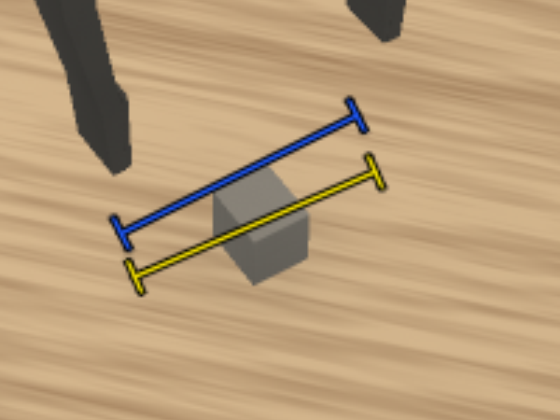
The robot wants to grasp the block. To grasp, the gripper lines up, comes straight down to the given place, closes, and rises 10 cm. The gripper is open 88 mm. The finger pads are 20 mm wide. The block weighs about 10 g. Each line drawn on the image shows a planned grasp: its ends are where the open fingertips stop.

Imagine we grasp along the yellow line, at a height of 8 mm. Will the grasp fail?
No.
